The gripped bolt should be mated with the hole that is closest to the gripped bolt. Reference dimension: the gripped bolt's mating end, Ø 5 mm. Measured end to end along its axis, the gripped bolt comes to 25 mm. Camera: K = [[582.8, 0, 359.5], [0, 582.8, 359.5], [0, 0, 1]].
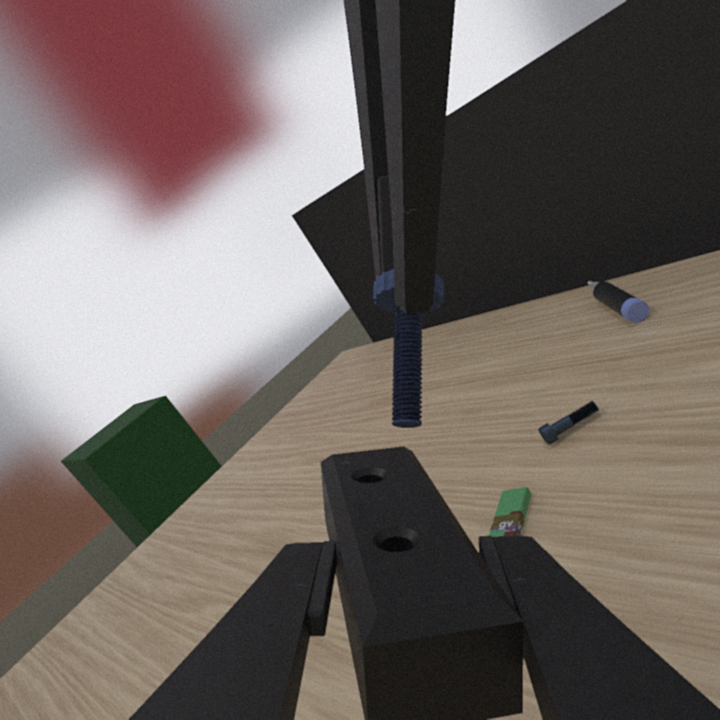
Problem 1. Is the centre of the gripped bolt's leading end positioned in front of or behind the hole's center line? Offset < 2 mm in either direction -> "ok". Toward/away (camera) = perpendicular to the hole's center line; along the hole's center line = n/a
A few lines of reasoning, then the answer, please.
Leading end at (406, 425), hole at (396, 539)
Gap along the axis ≈ 16.9 mm
Pushed straight in, it lands at (410, 521)
Its miss has a component of 17.3 px away from the viewer
Scale that way ≈ 3.2 px/mm
Offset = 17.3 / 3.2 = 5.4 mm
Final answer: behind
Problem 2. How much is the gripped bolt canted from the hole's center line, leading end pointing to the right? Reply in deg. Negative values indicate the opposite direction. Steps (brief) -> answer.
Leading end at (406, 425)
10 mm back along its center line: (407, 365)
If it were straight, that would be at (404, 364)
The difference has a component of 3.8 px to the right
At about 6.27 px/mm, that's 3.8 / 6.27 = 0.6 mm
Its tail end leans asin(0.6 / 10) = 3° that way, so its leading end points to the left
Final answer: -3
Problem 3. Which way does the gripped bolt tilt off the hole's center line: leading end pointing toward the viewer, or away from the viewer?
toward
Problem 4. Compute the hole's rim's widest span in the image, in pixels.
33 px
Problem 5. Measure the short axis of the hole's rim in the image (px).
18 px
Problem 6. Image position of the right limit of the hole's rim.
(413, 538)
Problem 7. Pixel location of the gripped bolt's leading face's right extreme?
(422, 425)
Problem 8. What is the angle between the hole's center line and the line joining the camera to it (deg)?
60°
